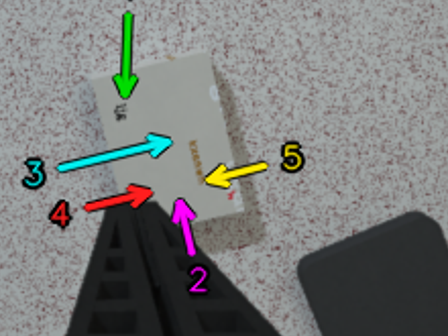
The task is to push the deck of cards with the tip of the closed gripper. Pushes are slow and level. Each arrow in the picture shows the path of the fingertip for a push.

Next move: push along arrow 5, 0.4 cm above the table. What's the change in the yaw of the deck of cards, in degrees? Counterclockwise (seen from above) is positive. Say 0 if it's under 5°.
-17
